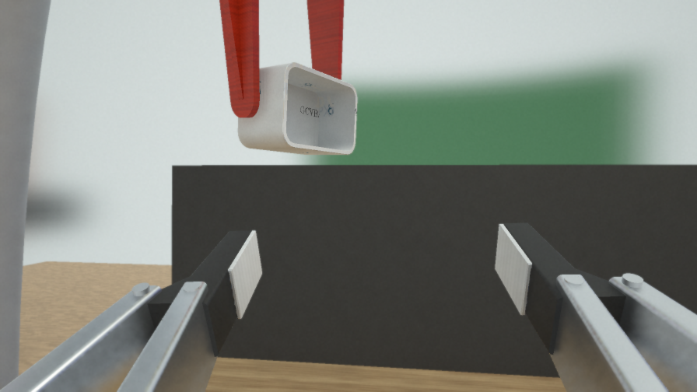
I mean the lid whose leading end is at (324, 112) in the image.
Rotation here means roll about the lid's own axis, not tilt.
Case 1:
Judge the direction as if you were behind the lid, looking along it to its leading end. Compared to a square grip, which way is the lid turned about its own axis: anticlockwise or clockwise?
Anticlockwise
